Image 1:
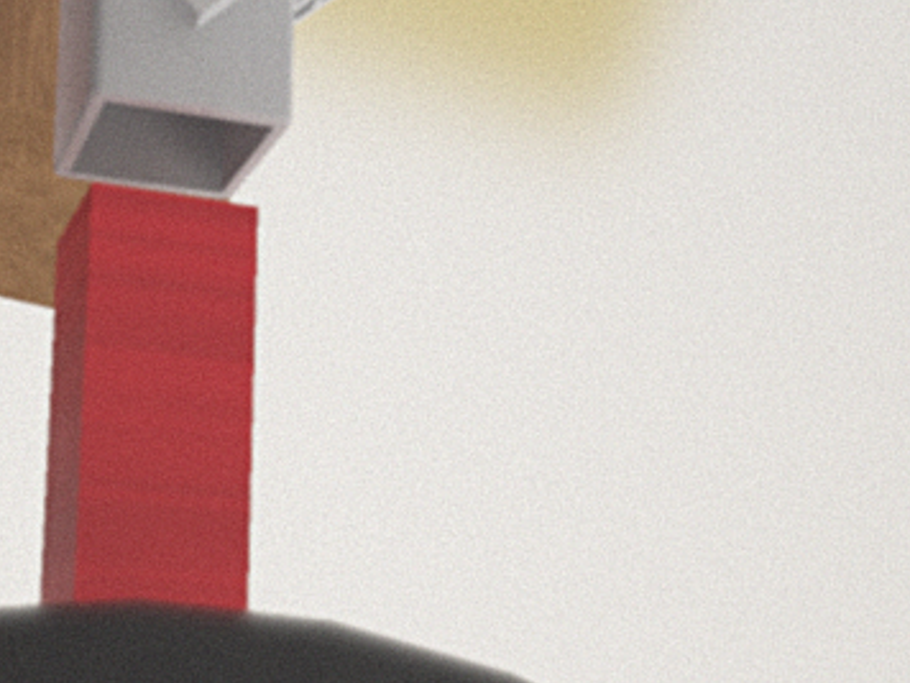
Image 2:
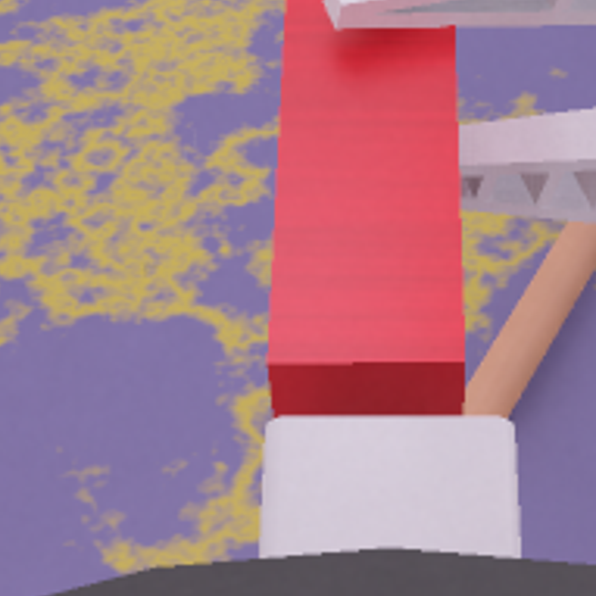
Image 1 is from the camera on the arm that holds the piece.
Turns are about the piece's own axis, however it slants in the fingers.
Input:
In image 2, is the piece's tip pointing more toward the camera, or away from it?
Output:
Toward

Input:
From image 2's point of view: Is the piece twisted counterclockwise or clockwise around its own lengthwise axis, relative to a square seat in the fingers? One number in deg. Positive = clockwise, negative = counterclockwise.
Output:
-15

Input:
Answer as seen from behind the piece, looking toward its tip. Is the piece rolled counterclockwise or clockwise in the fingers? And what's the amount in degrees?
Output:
Clockwise, 15°
